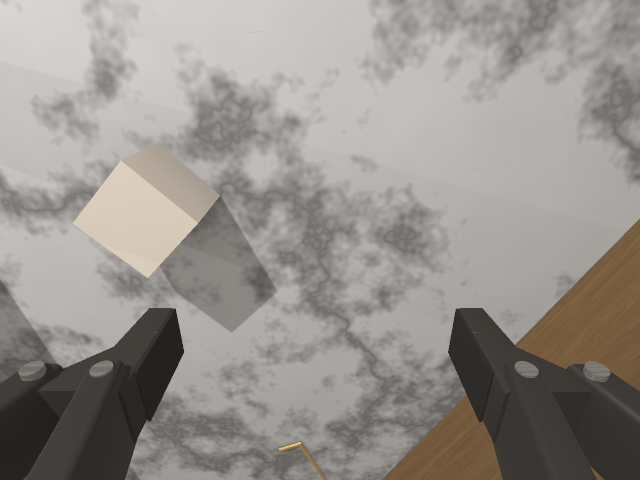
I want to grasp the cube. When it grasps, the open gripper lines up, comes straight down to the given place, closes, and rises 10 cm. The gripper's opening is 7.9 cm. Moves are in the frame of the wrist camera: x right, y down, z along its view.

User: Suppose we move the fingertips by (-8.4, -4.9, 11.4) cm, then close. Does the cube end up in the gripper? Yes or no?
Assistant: No

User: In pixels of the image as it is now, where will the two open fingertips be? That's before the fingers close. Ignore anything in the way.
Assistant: (110, 203) and (242, 202)

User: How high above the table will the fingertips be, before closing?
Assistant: 1.7 cm

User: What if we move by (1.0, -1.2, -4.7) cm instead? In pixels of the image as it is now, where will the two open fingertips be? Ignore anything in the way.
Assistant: (131, 324) and (609, 325)

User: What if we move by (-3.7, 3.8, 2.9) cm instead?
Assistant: (111, 413) and (324, 413)

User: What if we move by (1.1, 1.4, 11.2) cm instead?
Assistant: (270, 308) and (403, 309)

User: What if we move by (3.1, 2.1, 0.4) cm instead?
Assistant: (286, 398) and (549, 399)
